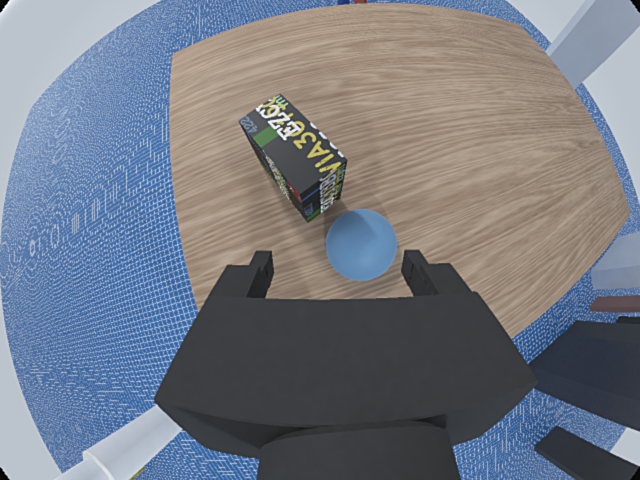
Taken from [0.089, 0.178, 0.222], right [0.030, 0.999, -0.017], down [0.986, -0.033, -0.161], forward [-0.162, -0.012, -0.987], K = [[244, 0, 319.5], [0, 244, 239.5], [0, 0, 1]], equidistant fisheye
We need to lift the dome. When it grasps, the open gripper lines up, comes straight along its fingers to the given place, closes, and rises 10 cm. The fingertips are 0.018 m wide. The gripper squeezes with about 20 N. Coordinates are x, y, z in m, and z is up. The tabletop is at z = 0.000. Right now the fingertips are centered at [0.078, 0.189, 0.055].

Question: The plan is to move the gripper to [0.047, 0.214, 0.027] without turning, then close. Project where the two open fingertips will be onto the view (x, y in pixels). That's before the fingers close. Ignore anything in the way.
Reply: [310, 226] and [417, 226]

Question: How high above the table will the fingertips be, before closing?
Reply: 0.027 m

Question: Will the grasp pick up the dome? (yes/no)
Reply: no
